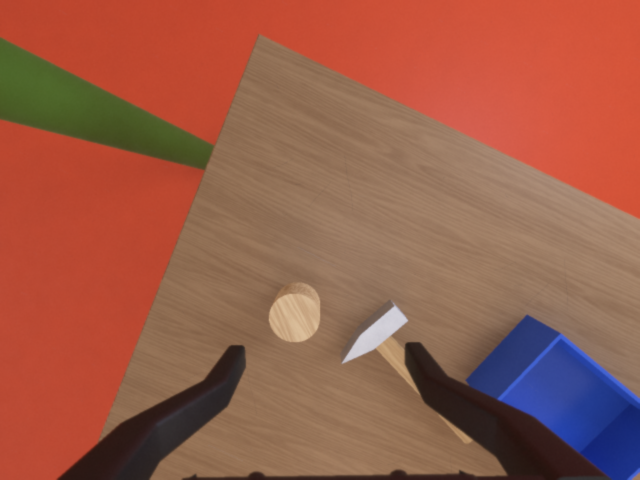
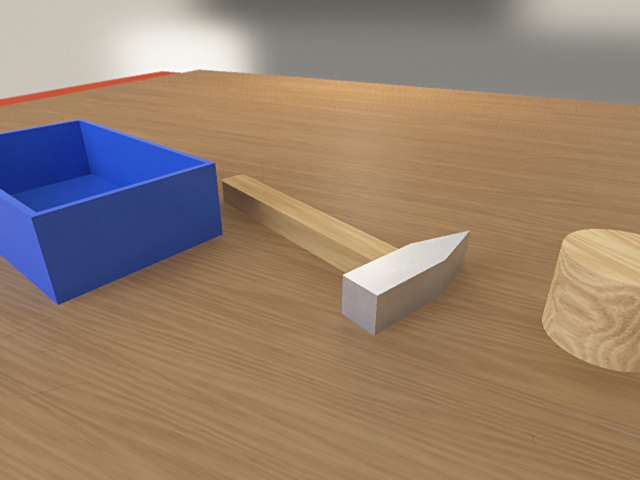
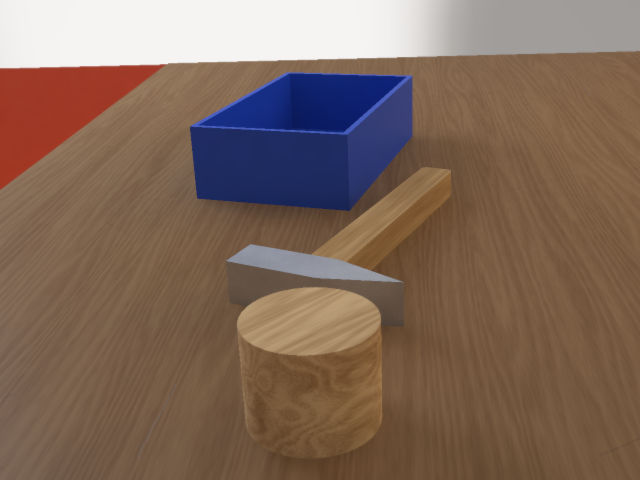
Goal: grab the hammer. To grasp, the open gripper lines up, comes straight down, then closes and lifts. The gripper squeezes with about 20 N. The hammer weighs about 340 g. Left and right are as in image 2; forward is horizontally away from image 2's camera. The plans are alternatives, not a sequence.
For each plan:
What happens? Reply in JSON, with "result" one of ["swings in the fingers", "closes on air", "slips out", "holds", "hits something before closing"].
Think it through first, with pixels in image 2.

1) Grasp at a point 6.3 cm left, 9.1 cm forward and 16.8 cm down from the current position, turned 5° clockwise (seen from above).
Open fingertips: [320, 231] and [474, 238]
Their height above the table: 2.9 cm
Way in: clear.
Between the pads: nothing. They close 0.5 cm short of it.
Answer: {"result": "closes on air"}

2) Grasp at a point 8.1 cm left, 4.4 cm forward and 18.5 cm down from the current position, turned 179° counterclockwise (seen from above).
Open fingertips: [282, 308] and [457, 313]
Their height above the table: 1.1 cm
Way in: clear.
The fingers overlap it by 1.2 cm from their tips.
They meet a corner or a slope.
That's too steep for friction to hold.
Answer: {"result": "slips out"}
